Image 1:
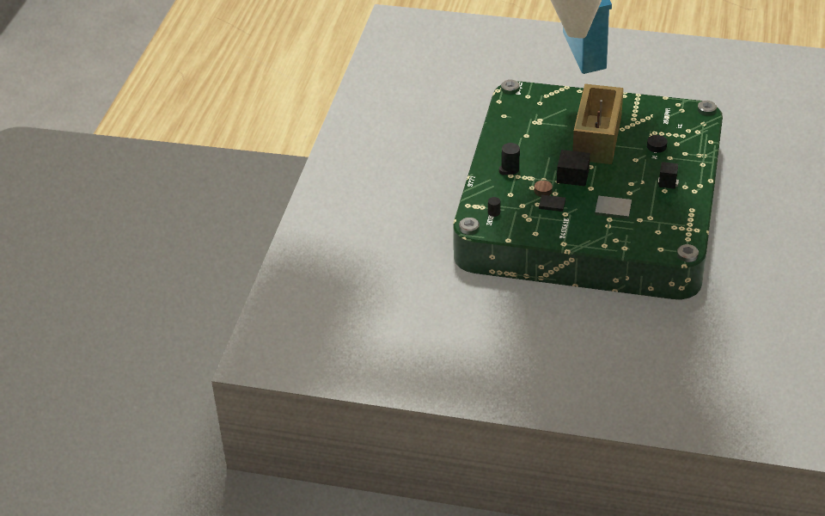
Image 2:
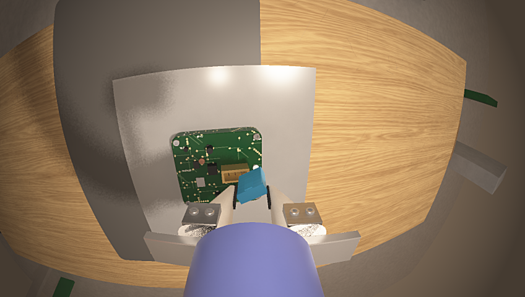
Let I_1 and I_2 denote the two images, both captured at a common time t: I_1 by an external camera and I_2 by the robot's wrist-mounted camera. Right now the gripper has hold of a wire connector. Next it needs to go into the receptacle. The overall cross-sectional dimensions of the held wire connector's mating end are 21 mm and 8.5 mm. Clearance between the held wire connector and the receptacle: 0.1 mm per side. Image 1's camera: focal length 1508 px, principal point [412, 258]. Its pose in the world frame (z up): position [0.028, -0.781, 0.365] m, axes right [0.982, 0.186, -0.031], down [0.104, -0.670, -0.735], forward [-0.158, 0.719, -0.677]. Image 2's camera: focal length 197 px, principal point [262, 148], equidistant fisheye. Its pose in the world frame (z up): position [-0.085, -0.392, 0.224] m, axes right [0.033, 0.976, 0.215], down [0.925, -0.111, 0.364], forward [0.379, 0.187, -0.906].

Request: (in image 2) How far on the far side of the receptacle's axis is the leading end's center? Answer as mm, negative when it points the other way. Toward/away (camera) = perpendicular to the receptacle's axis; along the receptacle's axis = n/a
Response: -4.7
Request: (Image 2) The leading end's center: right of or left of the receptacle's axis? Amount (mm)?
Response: Right, 14.0 mm
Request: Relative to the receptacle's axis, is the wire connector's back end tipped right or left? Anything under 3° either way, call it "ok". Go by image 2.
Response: Left
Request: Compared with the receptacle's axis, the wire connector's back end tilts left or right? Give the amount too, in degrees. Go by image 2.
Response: Left, 9.4°
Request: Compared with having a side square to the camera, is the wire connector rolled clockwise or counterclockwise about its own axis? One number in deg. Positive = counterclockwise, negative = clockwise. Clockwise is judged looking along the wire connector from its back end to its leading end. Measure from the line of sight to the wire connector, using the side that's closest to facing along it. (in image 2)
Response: 27.8
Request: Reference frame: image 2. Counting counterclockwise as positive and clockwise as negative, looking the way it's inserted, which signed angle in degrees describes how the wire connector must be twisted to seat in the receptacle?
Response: -26.4°
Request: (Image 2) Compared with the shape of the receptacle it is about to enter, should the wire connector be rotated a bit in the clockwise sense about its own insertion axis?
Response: Yes
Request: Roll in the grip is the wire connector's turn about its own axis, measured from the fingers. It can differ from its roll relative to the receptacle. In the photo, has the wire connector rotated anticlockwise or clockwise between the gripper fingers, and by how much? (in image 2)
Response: It has rotated 27.8° anticlockwise between the fingers.
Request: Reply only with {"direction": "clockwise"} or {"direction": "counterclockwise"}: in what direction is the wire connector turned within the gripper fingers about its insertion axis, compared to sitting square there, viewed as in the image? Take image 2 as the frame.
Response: {"direction": "counterclockwise"}
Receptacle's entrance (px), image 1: [599, 107]
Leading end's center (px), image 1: [584, 50]
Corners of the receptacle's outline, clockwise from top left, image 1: [590, 87], [616, 90], [608, 129], [581, 126]
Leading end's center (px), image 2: [251, 175]
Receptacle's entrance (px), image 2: [235, 176]
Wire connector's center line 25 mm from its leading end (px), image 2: [251, 191]
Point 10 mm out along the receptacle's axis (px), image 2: [236, 182]
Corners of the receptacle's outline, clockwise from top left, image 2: [223, 173], [247, 171], [247, 179], [224, 181]
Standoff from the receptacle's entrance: 12.9 mm
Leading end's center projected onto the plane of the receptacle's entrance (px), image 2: [249, 168]
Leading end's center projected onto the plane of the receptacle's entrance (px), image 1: [582, 82]
